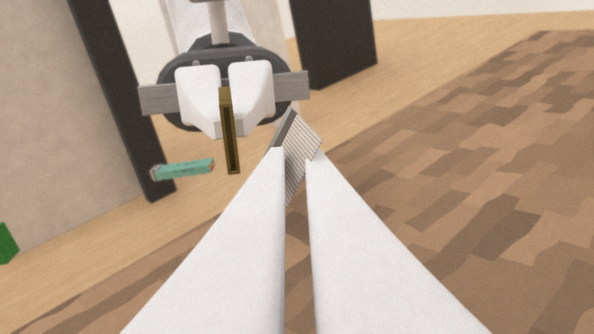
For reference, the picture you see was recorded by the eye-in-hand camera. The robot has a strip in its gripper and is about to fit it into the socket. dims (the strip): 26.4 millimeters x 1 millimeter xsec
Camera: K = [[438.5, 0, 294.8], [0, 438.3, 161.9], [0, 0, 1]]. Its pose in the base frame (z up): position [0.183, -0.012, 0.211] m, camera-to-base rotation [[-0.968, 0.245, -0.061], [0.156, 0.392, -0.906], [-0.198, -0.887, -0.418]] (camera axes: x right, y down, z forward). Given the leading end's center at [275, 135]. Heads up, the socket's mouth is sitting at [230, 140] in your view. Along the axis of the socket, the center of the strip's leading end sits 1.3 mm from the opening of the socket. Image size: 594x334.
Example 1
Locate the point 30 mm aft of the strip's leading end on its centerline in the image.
[298, 167]
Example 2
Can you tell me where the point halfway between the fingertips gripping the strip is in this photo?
[294, 156]
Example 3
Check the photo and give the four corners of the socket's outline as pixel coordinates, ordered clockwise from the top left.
[223, 108], [228, 107], [236, 170], [231, 171]
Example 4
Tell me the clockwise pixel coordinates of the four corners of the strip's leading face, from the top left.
[288, 106], [290, 106], [262, 163], [260, 163]
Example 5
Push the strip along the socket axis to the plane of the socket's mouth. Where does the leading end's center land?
[274, 134]
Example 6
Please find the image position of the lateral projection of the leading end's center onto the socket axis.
[230, 142]
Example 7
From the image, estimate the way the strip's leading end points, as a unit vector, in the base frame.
[0.14, -0.99, 0.06]
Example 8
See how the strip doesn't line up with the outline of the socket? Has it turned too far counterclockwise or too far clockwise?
clockwise
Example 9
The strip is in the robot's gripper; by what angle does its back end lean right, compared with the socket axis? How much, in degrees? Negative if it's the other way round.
8
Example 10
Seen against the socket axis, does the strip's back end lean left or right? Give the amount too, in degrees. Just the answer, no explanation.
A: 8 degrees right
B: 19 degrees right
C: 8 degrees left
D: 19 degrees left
A
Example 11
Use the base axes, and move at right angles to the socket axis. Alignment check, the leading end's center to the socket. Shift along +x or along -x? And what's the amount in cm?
+x, 1.78 cm
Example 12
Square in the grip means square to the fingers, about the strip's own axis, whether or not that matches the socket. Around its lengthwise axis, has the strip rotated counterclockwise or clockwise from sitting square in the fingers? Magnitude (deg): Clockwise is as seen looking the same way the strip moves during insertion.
clockwise, 30 degrees
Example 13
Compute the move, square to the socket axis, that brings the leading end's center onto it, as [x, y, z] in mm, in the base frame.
[17.8, 0.1, 2.0]
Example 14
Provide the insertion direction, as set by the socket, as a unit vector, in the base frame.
[0.00, -1.00, 0.06]
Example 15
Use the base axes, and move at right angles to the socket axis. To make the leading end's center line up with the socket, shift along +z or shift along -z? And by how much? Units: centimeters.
+z, 0.20 cm
